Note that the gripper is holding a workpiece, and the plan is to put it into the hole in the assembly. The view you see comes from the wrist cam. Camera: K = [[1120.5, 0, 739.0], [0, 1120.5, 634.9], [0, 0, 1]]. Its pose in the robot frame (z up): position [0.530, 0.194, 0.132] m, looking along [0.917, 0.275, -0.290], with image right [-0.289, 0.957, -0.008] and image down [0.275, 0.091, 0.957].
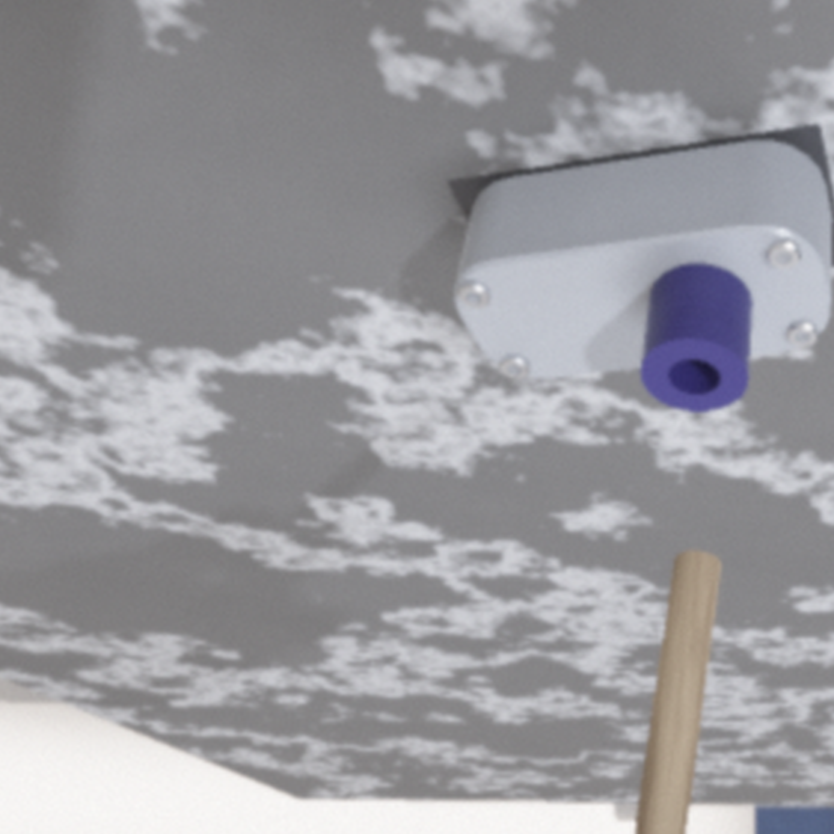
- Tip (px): [697, 562]
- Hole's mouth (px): [694, 377]
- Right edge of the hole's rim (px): [720, 379]
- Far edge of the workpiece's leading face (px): [696, 573]
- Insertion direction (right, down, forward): [0.05, -0.88, 0.47]
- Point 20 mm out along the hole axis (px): [685, 478]
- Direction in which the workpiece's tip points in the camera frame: [0.11, -0.90, 0.43]

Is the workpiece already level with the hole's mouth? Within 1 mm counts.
No
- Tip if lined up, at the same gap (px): [673, 602]
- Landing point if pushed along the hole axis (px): [716, 328]
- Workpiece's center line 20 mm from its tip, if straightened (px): [686, 697]

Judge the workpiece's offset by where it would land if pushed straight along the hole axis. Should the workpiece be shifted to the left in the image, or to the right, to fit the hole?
It should be shifted to the left.

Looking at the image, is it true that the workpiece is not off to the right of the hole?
No

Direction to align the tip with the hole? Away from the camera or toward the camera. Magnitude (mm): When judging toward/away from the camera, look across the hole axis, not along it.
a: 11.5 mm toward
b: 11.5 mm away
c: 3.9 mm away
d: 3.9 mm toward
b

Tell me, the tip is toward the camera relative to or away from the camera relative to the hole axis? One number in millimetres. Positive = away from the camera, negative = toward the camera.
-11.5

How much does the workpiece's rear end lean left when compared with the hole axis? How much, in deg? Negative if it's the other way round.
+3

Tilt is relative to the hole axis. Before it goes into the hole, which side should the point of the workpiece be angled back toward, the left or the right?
It should be angled back toward the left.

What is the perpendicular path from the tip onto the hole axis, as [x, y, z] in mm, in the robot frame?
[11.6, -0.5, 2.0]

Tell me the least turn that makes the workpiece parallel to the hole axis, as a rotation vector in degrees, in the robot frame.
[-2, -3, -1]

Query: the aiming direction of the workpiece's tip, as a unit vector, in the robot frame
[0.12, 0.14, -0.98]

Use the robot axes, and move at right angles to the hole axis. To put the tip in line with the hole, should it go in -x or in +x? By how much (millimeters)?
+x, 11.6 mm
